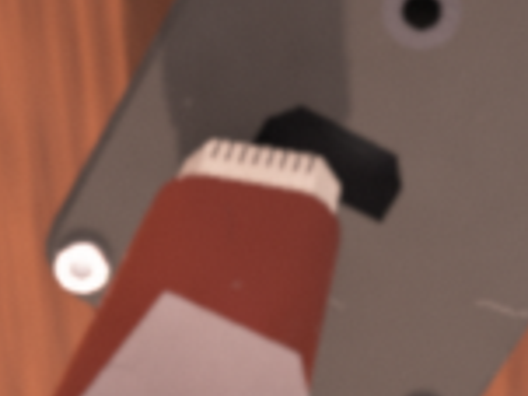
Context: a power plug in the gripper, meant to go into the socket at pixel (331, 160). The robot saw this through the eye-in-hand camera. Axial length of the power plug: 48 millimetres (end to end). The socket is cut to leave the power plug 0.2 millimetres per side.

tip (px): [263, 178]
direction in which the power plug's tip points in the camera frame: [0.00, -0.38, 0.92]
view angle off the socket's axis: 23°
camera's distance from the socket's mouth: 13.1 cm
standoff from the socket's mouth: 1 mm
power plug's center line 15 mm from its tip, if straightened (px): [245, 240]
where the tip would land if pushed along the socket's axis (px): [264, 174]

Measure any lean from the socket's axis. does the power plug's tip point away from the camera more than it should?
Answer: no

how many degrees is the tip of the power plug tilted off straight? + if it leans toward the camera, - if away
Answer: +8°

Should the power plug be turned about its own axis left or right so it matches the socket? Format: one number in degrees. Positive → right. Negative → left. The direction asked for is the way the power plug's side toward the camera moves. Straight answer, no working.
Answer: 21

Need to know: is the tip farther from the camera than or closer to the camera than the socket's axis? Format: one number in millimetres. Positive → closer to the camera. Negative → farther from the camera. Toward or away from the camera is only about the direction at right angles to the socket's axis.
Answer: -3

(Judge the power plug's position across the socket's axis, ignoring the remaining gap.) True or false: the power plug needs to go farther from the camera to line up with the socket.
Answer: False
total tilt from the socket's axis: 8°
